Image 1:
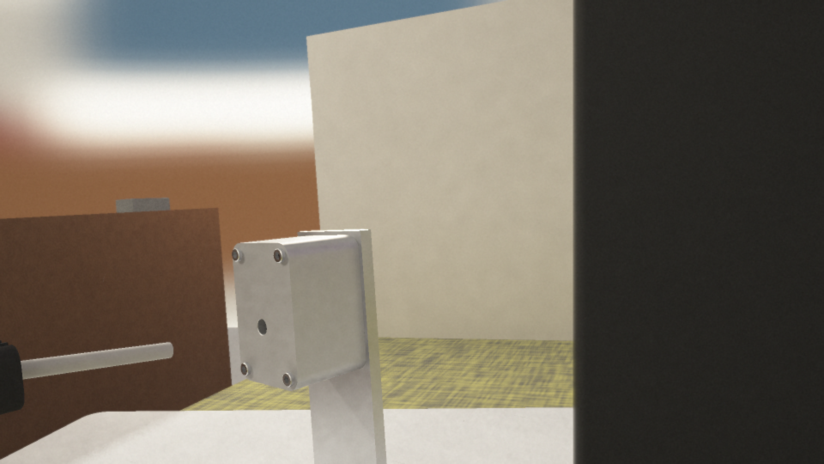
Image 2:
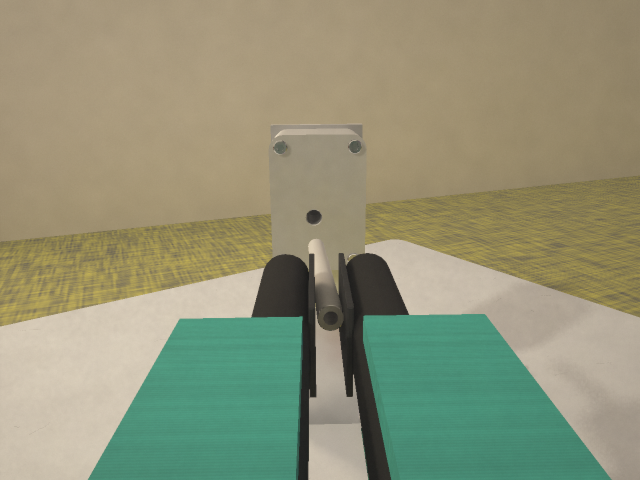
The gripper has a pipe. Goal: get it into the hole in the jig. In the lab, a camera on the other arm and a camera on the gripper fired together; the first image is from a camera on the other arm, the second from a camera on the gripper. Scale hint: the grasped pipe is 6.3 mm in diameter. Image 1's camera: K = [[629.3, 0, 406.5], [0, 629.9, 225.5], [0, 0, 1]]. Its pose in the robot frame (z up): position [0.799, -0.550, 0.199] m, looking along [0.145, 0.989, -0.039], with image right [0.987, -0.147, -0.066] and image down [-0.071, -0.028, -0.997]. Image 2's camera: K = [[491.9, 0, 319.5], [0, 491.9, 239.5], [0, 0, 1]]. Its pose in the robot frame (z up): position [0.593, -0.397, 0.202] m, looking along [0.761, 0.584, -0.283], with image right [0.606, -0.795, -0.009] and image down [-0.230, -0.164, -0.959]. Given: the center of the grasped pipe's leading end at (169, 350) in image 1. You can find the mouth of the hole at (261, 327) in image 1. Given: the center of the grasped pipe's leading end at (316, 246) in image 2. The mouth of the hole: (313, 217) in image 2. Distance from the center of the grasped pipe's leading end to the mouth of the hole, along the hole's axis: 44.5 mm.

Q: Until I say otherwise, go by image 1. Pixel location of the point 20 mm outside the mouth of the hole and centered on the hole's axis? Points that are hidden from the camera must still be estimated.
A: (222, 335)

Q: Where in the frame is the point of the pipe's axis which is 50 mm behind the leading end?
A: (33, 368)

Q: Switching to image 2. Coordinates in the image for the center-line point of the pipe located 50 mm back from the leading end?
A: (323, 282)

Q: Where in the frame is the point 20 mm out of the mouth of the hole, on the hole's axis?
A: (314, 228)

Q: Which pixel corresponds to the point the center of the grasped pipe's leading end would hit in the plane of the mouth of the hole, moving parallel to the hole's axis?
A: (315, 219)

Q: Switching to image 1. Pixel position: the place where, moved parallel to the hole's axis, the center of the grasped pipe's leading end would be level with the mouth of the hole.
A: (262, 329)

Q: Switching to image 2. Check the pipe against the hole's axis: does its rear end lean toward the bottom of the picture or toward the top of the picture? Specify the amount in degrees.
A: up, 5.3°

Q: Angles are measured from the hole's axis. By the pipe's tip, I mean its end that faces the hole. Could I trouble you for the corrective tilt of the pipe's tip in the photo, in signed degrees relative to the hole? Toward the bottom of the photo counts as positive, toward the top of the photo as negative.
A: -5.3°

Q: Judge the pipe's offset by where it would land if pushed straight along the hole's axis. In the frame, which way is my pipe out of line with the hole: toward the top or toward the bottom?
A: bottom
